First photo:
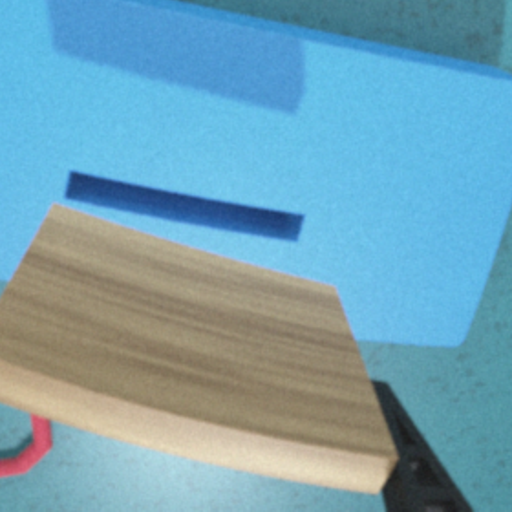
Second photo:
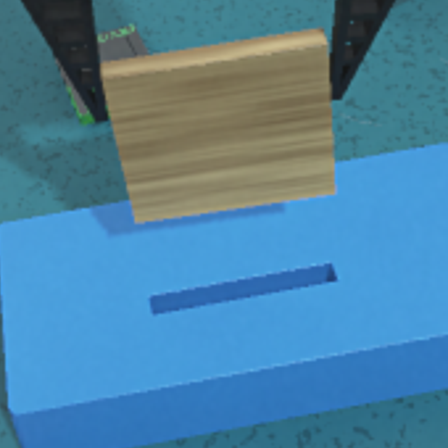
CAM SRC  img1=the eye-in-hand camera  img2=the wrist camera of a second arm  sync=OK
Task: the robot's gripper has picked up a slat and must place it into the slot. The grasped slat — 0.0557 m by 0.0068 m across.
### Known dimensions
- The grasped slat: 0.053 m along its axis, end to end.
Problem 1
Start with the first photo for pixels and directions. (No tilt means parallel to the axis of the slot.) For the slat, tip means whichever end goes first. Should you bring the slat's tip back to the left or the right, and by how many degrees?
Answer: The left, 3°
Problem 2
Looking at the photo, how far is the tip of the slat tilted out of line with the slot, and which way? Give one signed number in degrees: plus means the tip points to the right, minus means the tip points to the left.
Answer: 3°
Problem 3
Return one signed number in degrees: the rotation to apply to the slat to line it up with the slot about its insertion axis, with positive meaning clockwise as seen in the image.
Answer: -6
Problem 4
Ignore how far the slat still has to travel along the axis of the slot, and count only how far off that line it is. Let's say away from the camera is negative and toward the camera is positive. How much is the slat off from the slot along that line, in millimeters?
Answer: +2.8 mm
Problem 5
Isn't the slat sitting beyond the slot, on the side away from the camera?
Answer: No
